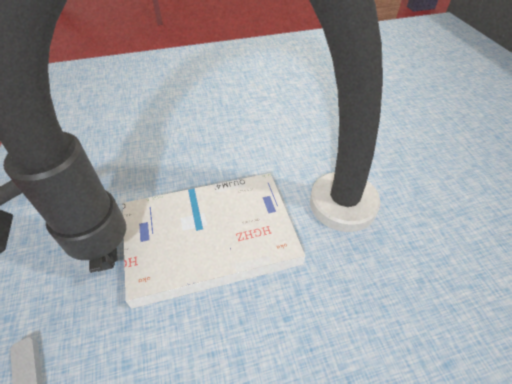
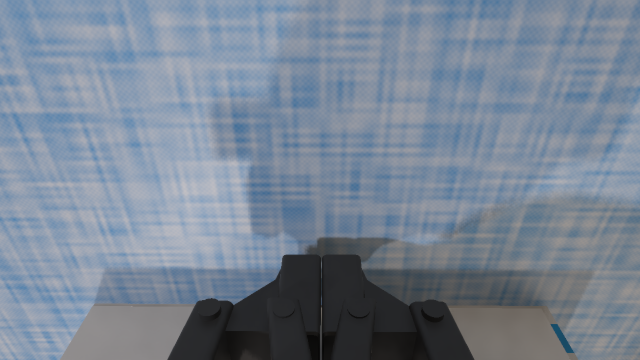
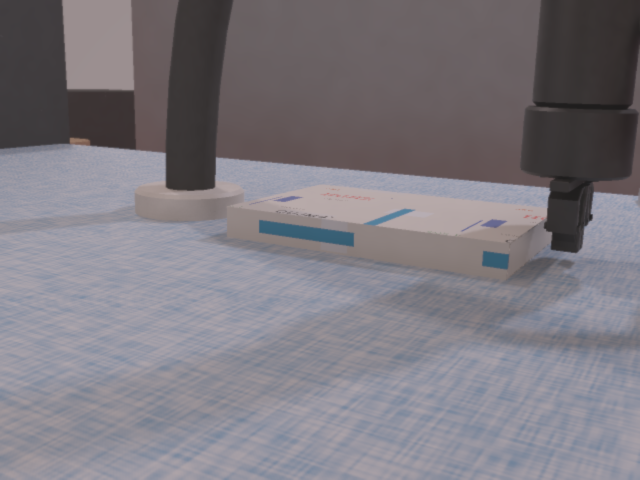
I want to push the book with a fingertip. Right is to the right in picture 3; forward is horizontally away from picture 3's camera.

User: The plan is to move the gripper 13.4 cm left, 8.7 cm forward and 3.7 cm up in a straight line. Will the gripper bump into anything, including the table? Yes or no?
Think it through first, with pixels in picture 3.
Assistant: Path of the gripper's tip: (566, 248) to (351, 168)
Height above the table: 0.8 cm to 4.6 cm
After 1.0 cm, a finger hits the book at (539, 222).
Answer: Yes
